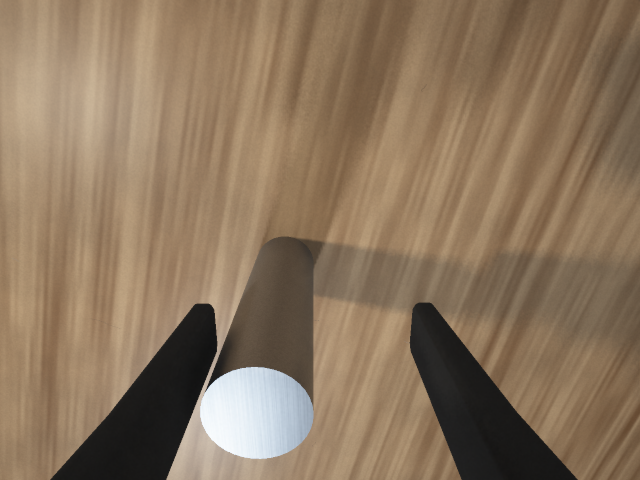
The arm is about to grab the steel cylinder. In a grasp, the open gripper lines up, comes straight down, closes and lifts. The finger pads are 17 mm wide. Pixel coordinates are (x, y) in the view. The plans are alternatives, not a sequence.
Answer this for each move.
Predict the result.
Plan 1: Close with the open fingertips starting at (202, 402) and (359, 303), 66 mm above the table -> It's held firmly, and lifts cleanly.
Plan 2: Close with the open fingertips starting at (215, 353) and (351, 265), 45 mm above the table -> It's held firmly, and lifts cleanly.
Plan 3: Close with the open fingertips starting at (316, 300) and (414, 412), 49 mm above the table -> A finger hits the steel cylinder on the way in.
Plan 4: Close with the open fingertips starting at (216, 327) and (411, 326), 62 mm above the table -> It's held firmly, and lifts cleanly.
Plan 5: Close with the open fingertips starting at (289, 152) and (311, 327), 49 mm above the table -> A finger hits the steel cylinder on the way in.
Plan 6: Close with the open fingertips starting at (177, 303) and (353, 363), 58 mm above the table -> It's held firmly, and lifts cleanly.
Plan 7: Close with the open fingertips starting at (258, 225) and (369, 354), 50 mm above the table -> It slips out as the fingers close.
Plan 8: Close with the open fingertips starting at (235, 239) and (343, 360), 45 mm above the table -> It's held firmly, and lifts cleanly.
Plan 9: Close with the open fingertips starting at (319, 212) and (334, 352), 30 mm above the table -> It slips out as the fingers close.
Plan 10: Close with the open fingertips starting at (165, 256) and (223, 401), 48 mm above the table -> The fingers miss it, and close on air.
